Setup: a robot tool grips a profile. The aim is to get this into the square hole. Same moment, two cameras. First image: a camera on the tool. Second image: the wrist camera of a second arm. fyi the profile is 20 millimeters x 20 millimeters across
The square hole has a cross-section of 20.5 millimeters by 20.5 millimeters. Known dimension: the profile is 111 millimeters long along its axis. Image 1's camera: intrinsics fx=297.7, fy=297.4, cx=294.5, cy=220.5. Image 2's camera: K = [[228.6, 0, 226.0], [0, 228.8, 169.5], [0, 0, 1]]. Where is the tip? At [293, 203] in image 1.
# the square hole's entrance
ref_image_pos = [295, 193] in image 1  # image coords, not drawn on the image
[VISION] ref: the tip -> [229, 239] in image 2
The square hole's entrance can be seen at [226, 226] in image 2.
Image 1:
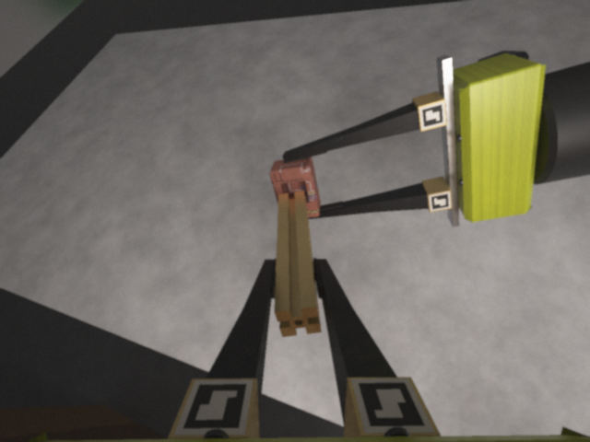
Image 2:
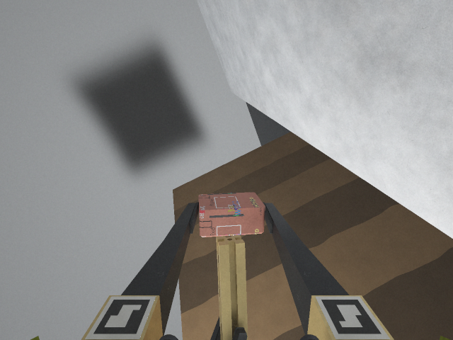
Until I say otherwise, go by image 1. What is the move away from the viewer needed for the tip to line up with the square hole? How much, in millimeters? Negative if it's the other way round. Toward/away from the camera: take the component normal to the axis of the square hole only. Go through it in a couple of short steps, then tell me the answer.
Image 1: tip at [293, 203], square hole at [295, 193]
Image 2: tip at [229, 239], square hole at [226, 226]
Let g be the gap along the axis, d the offset away from image 1's camera, and s the offset to the right in image 1
s ≈ 0.5 mm
In image 1 it looks 8.1 mm out along the axis: 0.52 g + 0.86 d = 8.1
In image 2 it looks 9.9 mm out along the axis: 0.89 g - 0.24 d + 0.39 s = 9.9
Solving: g = 11.6 mm, d = 2.4 mm
=> -2.4
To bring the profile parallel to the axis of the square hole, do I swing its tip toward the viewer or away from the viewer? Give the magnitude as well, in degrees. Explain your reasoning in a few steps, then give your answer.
Tip at [293, 203]
50 mm back along its center line: [295, 243]
If it were straight, that would be at [282, 243]
The difference has a component of 3.0 px toward the viewer
At about 1.16 px/mm, that's 3.0 / 1.16 = 2.6 mm
Its back end leans asin(2.6 / 50) = 3° that way, so its tip points away from the viewer
=> Toward, 3°
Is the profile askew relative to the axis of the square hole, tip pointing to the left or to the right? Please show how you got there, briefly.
Tip at [293, 203]
50 mm back along its center line: [295, 243]
If it were straight, that would be at [282, 243]
The difference has a component of 11.7 px to the right
At about 1.53 px/mm, that's 11.7 / 1.53 = 7.6 mm
Its back end leans asin(7.6 / 50) = 9° that way, so its tip points to the left
=> Left
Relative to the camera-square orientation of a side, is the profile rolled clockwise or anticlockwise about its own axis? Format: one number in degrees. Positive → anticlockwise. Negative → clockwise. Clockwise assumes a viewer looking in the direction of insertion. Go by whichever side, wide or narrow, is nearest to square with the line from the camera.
7
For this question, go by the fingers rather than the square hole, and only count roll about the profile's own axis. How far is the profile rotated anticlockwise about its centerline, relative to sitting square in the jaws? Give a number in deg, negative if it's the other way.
10
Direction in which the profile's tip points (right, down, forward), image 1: [-0.03, -0.57, 0.82]
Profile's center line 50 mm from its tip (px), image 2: [232, 298]
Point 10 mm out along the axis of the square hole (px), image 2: [226, 238]
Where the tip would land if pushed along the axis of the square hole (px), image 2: [229, 226]
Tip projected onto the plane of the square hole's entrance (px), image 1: [295, 196]
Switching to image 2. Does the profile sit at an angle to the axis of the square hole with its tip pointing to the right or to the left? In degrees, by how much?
Left, 2°
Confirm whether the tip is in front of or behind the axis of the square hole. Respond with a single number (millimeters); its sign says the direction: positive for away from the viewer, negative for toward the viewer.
0.9
